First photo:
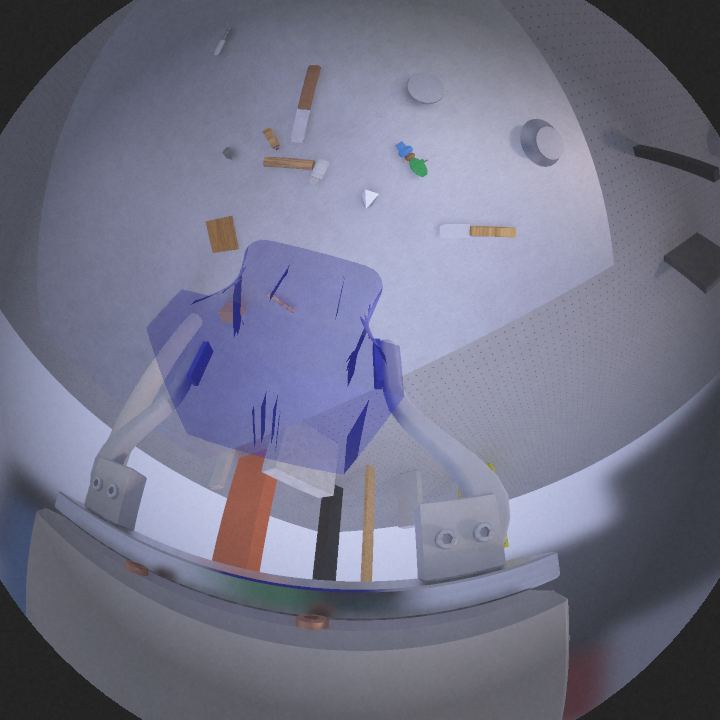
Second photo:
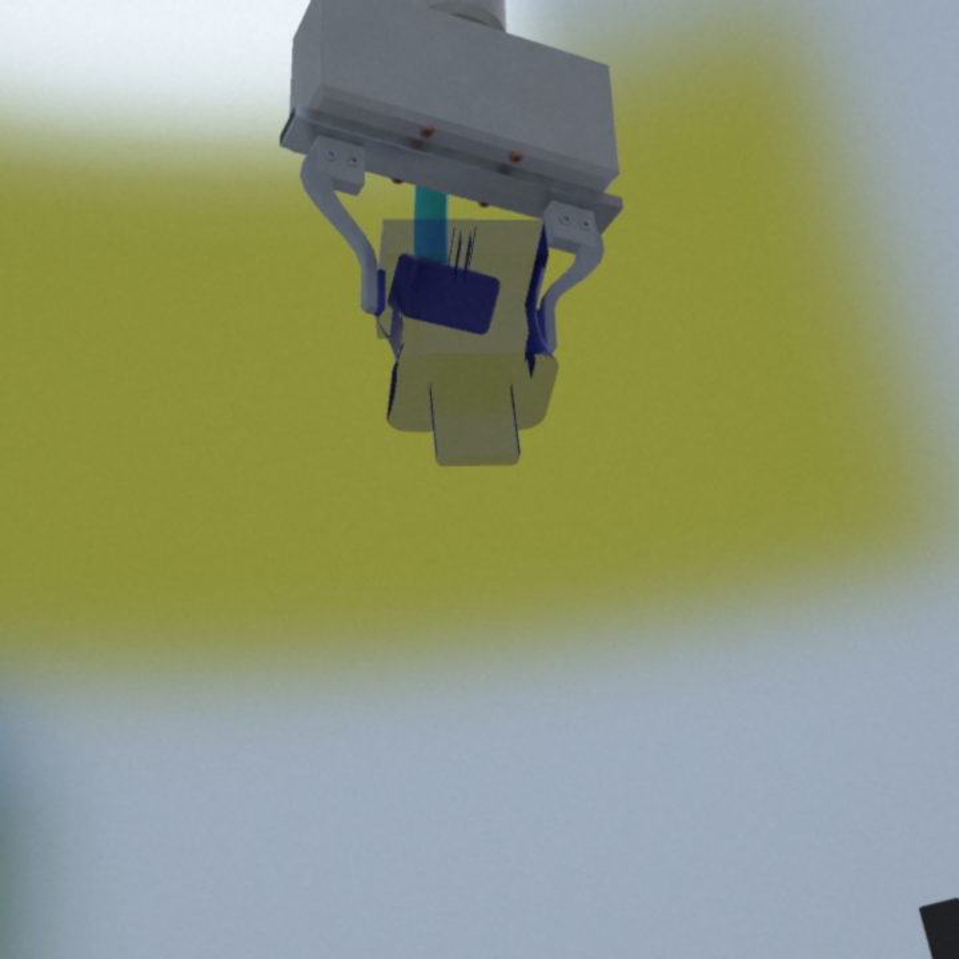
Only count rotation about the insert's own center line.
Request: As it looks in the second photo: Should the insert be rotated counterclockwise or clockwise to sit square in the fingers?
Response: clockwise
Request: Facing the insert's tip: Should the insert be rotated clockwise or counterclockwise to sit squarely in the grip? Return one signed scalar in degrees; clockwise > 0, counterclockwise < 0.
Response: 17.9
